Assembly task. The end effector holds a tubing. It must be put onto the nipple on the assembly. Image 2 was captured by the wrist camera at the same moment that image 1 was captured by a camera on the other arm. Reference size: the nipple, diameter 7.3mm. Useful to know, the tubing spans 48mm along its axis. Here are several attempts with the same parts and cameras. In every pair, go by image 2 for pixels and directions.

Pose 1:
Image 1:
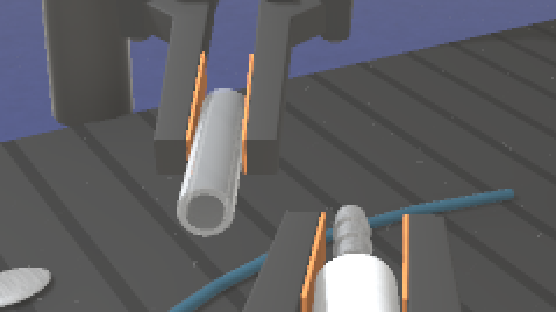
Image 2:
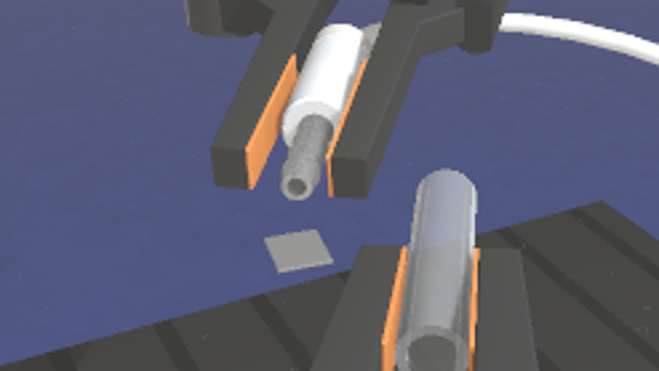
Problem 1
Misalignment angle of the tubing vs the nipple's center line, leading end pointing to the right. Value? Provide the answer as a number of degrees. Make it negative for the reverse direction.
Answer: 0

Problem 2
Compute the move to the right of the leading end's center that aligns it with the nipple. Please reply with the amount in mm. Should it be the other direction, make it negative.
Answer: -27.0

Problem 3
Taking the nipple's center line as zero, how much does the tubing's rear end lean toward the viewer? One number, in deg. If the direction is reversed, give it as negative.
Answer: 0

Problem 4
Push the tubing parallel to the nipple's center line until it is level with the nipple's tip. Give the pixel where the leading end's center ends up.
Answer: [447, 189]

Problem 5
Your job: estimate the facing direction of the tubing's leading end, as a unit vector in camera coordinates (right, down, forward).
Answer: [0.00, -0.39, 0.92]

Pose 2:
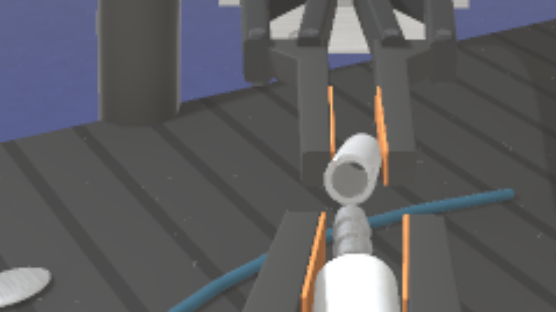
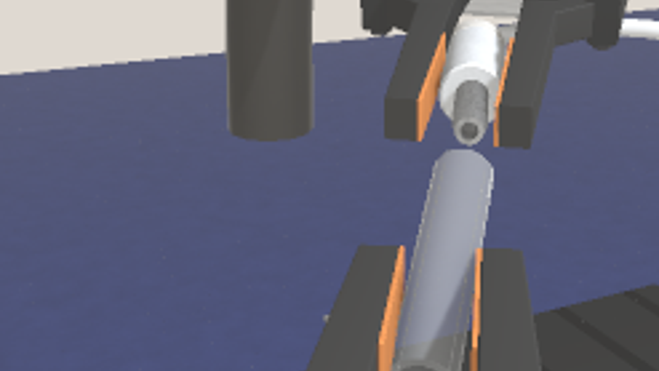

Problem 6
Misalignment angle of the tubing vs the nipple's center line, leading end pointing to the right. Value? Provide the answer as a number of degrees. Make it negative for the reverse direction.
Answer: 4

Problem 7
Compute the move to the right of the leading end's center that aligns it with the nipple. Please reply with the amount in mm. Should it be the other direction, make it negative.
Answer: 0.3

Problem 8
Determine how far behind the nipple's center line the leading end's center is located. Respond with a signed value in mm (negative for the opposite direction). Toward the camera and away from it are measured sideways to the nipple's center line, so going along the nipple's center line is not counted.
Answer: 1.5

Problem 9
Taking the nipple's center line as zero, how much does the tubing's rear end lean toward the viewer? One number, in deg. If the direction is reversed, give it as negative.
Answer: -20

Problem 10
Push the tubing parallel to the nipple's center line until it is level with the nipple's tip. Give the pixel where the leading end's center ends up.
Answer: [466, 138]

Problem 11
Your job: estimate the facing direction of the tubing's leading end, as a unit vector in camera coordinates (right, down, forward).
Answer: [0.10, -0.58, 0.81]

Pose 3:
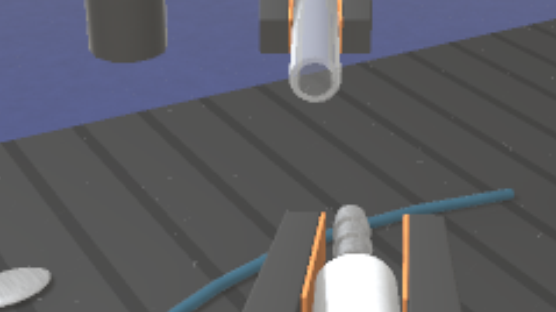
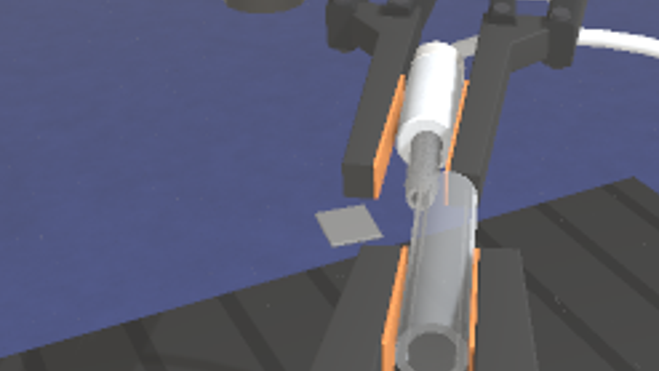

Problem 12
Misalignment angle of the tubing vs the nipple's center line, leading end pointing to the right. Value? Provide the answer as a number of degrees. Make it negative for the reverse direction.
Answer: 0

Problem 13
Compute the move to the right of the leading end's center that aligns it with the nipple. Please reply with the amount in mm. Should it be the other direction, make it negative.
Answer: -5.3

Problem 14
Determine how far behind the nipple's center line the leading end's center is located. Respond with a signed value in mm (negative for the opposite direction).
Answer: -17.9

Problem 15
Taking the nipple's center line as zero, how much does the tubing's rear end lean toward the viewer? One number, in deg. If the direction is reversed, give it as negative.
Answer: 3

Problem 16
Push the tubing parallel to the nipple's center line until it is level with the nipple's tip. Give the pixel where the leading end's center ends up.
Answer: [453, 126]

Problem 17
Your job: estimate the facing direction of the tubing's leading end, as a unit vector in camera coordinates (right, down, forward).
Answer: [0.00, -0.38, 0.92]

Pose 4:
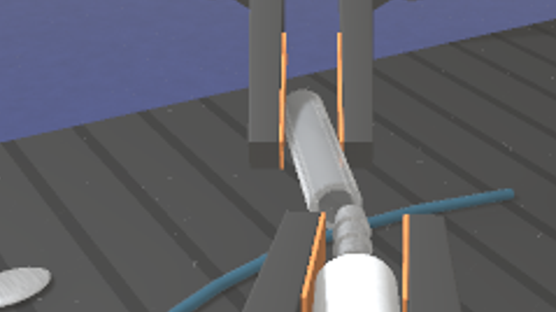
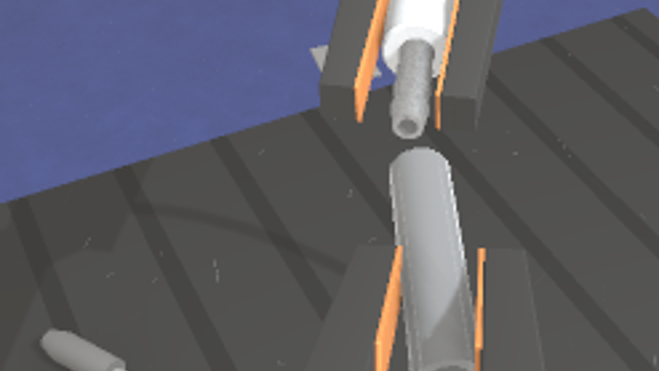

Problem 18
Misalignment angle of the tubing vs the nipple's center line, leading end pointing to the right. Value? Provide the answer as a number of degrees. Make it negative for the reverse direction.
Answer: -9

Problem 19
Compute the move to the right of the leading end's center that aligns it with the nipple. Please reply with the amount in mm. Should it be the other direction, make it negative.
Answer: -2.9

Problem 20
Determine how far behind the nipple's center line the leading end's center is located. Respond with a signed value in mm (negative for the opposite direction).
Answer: 2.3

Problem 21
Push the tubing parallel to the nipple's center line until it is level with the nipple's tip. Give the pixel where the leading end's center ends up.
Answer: [422, 138]

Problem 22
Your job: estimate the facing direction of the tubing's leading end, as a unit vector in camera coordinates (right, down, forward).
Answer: [-0.15, -0.58, 0.80]

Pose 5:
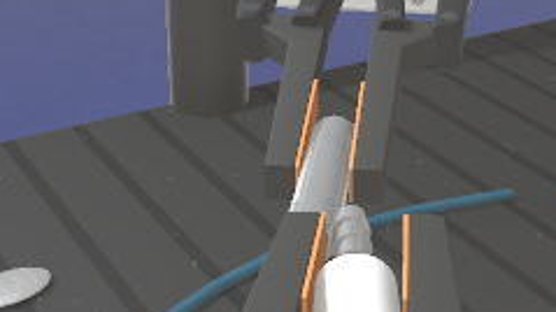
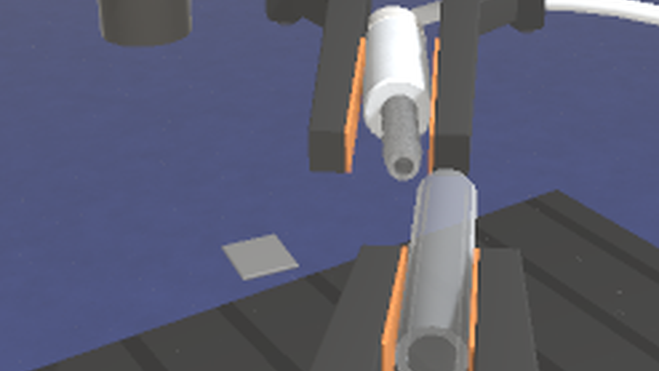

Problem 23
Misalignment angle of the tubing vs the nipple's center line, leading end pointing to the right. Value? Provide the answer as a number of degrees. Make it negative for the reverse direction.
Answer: 7

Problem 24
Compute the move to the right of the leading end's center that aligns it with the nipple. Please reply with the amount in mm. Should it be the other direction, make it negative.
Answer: -7.2

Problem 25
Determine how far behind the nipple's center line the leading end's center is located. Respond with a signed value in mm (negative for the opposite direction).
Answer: 6.3

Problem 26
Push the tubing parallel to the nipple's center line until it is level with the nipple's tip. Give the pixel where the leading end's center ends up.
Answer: [446, 192]

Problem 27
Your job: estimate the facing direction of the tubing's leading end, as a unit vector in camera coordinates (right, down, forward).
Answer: [0.00, -0.40, 0.92]

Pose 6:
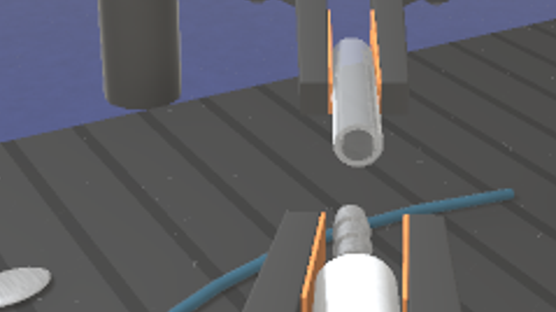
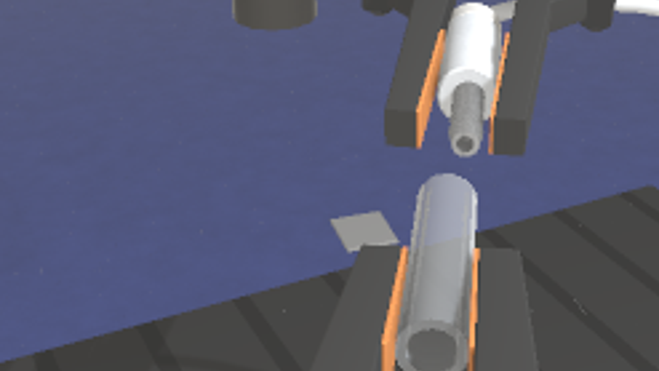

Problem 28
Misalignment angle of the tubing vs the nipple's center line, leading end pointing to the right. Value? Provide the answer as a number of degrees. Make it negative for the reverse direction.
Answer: 0

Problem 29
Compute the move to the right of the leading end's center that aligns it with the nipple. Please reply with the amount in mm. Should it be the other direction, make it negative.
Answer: 2.6

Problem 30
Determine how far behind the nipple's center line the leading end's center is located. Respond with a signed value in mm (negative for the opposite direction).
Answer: -2.1

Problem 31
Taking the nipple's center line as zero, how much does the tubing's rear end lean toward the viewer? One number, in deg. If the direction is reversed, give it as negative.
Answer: 2

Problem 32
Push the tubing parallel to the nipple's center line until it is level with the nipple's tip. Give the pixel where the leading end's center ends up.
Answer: [453, 134]

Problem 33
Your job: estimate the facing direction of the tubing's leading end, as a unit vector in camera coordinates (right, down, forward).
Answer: [0.00, -0.36, 0.93]
